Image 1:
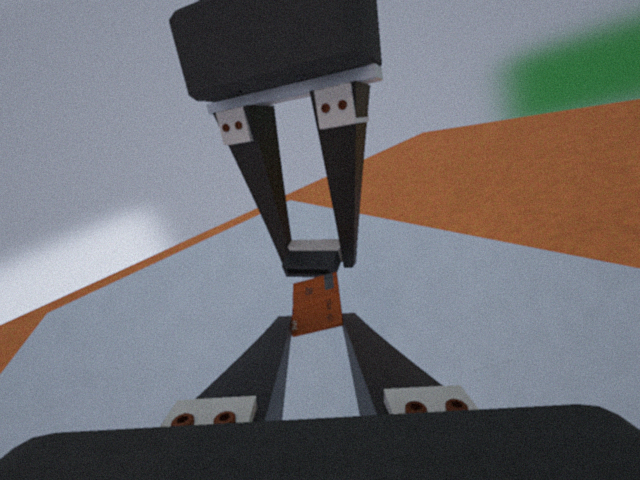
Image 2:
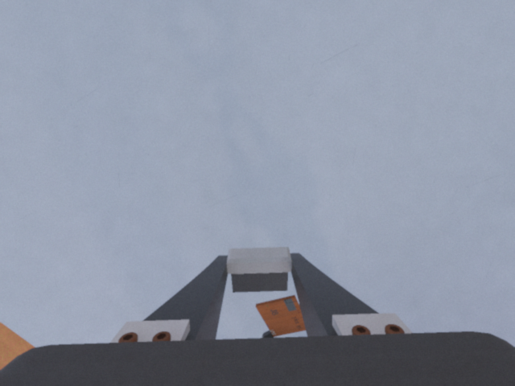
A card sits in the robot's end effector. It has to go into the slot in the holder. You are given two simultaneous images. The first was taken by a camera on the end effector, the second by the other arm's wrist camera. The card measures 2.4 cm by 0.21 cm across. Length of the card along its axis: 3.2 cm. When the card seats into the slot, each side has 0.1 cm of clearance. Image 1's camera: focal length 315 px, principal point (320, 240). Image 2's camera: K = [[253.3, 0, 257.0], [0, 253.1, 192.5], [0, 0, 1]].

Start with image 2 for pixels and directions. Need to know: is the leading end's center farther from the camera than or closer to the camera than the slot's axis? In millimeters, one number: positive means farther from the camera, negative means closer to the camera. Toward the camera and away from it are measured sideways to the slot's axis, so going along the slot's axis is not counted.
-3

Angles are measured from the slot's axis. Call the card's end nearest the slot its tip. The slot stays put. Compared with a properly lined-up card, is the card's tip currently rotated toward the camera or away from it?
The tip is rotated 4.8° toward the camera.

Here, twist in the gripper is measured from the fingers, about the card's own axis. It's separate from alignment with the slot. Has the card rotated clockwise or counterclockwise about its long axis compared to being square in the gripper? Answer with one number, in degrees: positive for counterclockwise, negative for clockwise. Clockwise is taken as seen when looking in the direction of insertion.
17.0

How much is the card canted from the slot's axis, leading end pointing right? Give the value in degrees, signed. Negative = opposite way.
-19.2

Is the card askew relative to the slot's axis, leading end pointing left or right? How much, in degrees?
19.2° left
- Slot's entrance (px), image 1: (307, 272)
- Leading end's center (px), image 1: (315, 278)
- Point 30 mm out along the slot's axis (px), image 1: (287, 314)
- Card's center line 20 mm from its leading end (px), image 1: (316, 309)
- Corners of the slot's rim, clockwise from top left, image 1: (285, 269), (328, 270), (329, 275), (288, 274)
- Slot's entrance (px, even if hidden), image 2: (259, 286)
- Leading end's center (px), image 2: (274, 300)
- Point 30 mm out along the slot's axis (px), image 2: (261, 322)
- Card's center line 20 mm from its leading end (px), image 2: (285, 320)
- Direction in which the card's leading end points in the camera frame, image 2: [-0.36, -0.82, -0.46]
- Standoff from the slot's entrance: 8 mm
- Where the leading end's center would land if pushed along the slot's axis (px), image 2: (274, 290)
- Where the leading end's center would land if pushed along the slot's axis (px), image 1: (319, 268)

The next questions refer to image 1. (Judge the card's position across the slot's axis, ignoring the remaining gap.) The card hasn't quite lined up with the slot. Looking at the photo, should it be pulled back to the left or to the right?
It should be pulled back to the left.
